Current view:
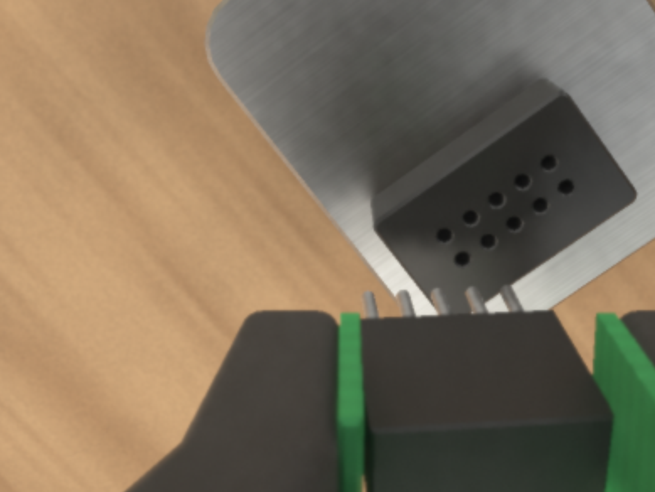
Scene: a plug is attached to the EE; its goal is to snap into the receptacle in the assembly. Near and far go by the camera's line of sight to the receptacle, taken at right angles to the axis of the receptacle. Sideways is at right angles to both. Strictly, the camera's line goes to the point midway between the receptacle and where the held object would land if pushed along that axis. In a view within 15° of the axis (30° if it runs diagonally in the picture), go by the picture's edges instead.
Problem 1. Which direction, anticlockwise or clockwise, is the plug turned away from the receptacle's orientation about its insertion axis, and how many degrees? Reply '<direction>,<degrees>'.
clockwise,37
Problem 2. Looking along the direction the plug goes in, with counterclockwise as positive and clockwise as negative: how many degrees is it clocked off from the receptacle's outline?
-37°
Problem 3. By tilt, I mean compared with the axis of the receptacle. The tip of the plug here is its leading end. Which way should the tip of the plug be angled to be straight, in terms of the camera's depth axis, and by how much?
Away from the camera, 7°
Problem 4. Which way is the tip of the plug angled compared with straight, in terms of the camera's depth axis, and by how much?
Toward the camera, 7°
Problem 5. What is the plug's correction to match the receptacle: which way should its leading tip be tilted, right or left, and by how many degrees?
Right, 2 degrees
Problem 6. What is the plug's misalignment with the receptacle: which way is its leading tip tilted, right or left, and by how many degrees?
Left, 2 degrees
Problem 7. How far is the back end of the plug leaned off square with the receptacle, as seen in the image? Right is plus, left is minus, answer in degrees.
2°
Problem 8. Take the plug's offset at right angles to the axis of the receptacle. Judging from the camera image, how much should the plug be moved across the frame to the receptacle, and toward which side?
10.5 mm toward the right
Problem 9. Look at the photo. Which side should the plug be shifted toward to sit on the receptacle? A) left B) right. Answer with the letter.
B
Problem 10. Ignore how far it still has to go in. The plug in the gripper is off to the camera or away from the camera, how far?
Away from the camera, 2.8 mm.
